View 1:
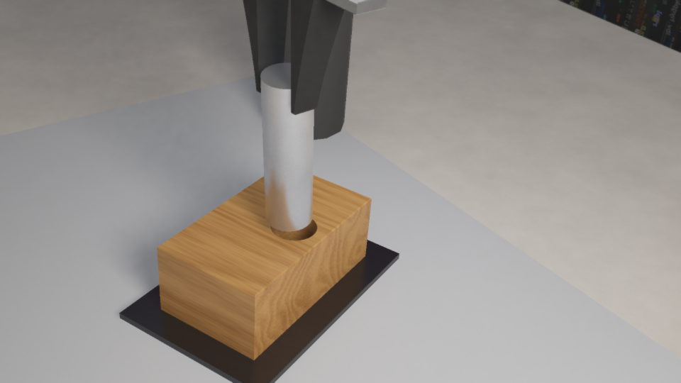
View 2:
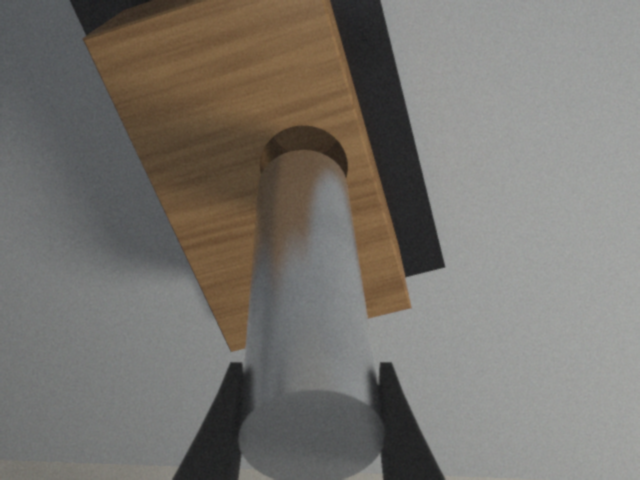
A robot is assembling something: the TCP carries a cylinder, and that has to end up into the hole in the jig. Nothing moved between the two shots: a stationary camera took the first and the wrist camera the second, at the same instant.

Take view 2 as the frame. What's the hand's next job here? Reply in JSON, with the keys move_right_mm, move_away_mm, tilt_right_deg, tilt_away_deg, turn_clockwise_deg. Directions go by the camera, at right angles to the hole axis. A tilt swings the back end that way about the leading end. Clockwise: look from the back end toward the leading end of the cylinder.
{"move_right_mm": 0.0, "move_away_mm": -4.1, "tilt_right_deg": -3, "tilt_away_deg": -5, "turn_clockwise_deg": 0}
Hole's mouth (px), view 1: (293, 226)
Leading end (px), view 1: (289, 216)
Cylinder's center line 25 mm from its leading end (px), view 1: (288, 185)
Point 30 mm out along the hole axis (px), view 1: (295, 187)
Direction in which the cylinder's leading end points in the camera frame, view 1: [-0.03, 0.79, 0.61]
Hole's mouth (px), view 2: (303, 167)
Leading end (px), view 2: (302, 190)
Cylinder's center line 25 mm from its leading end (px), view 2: (304, 231)
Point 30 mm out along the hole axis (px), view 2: (301, 206)
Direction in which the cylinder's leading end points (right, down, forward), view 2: [-0.04, -0.57, 0.82]
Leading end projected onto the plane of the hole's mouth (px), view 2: (303, 178)
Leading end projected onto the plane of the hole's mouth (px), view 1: (288, 228)

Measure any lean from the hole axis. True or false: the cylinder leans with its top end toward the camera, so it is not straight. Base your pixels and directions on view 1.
True

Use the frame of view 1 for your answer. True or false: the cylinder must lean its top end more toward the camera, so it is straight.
False
